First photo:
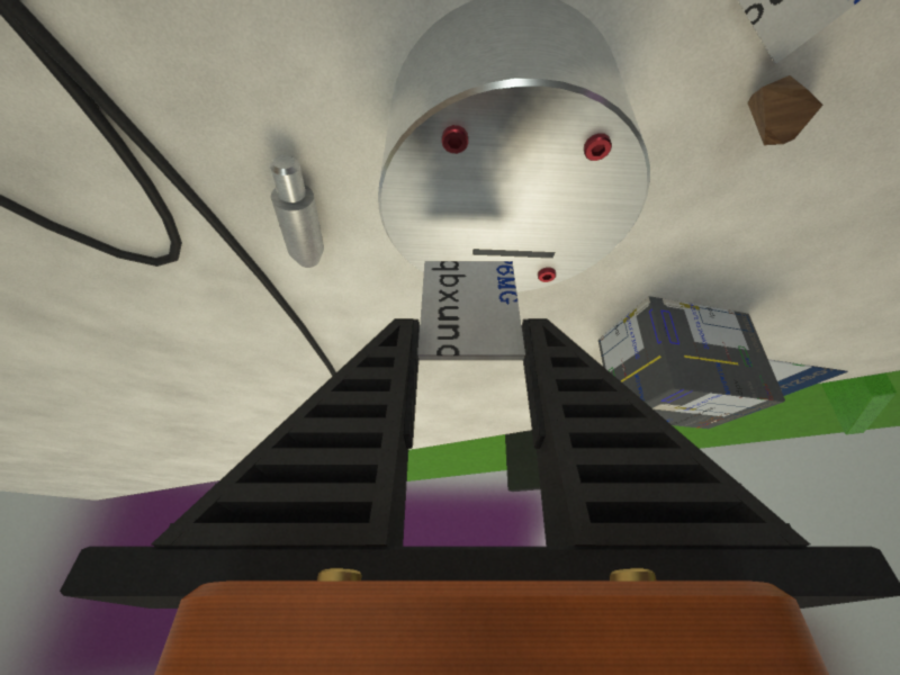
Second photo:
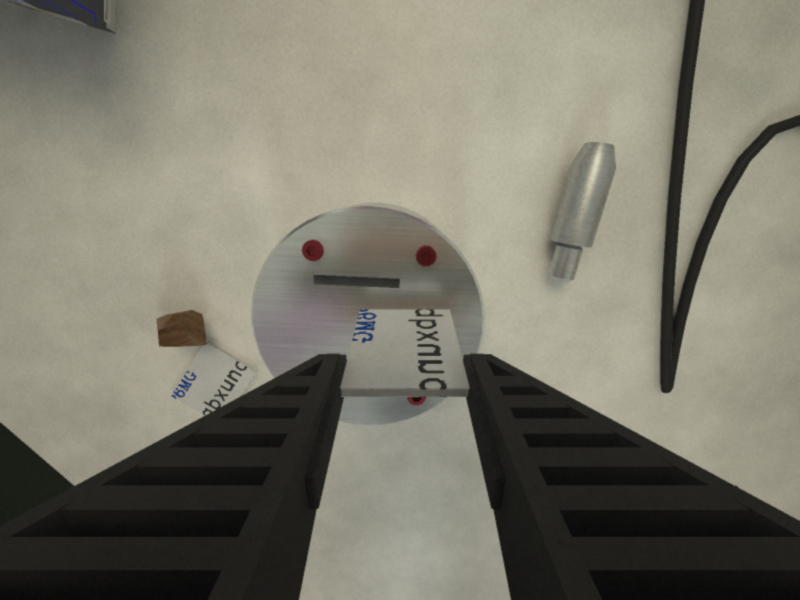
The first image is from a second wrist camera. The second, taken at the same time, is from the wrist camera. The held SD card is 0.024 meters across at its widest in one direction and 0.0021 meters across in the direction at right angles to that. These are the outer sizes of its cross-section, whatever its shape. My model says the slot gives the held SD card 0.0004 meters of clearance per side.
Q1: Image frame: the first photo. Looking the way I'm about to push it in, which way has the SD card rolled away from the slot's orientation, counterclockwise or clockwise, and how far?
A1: Counterclockwise, 3°.
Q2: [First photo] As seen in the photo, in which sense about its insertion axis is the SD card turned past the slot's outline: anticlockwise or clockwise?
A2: anticlockwise
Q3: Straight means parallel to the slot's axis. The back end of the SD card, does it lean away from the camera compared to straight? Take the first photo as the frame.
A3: No
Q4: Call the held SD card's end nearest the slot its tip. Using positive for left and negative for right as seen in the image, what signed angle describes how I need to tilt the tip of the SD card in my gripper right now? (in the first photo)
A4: -2°
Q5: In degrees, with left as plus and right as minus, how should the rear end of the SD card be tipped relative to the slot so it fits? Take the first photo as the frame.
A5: +2°
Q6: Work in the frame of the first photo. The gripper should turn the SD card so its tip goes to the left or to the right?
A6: So the tip goes to the right.
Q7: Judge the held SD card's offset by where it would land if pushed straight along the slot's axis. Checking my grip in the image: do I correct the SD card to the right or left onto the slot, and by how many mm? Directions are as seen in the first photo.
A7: Right, 13 mm
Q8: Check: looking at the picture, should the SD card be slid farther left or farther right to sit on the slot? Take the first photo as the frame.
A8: Farther right
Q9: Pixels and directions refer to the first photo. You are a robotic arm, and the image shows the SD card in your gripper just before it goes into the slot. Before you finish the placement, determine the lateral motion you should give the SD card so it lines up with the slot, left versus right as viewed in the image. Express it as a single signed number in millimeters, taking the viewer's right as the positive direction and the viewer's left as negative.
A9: +13 mm
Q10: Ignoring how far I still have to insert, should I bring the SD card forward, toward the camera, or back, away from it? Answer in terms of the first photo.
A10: I should bring it back.
